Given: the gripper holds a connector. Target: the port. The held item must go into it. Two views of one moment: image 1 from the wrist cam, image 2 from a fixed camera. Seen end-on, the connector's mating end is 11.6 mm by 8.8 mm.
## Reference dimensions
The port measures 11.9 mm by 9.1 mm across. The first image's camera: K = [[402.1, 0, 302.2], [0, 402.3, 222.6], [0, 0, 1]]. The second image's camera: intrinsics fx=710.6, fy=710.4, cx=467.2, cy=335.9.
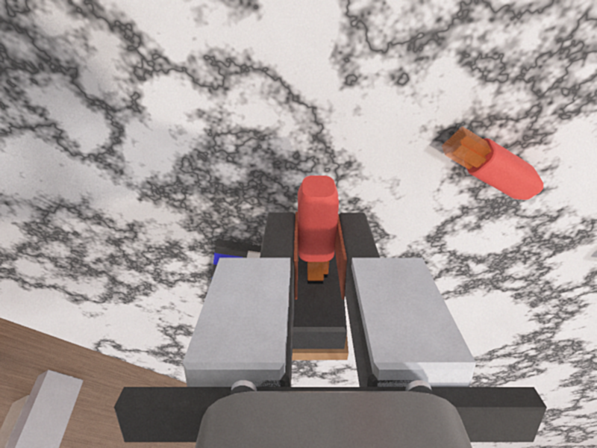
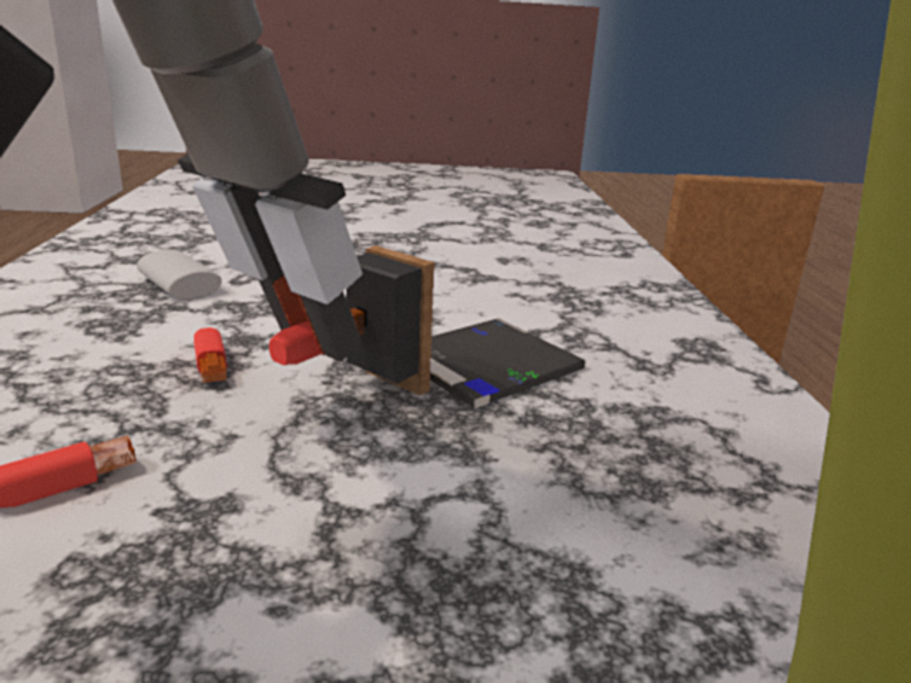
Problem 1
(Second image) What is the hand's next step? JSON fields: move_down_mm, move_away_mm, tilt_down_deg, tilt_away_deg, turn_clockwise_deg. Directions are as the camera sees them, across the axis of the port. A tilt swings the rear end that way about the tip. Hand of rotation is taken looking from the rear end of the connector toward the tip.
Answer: {"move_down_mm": 0.0, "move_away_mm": 0.0, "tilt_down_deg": 0, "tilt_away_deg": 0, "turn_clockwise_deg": 0}
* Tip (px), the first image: (315, 269)
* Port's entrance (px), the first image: (315, 272)
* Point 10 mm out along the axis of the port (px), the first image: (315, 259)
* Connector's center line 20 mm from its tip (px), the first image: (316, 240)
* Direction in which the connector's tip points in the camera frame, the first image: [0.00, 0.67, 0.74]
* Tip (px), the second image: (358, 320)
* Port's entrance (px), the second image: (362, 319)
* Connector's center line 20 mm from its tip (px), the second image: (328, 332)
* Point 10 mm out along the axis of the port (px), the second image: (347, 325)
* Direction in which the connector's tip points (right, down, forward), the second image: [0.59, -0.29, 0.75]
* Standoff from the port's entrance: 2 mm
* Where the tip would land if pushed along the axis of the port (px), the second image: (362, 319)
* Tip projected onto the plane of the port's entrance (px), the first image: (315, 272)
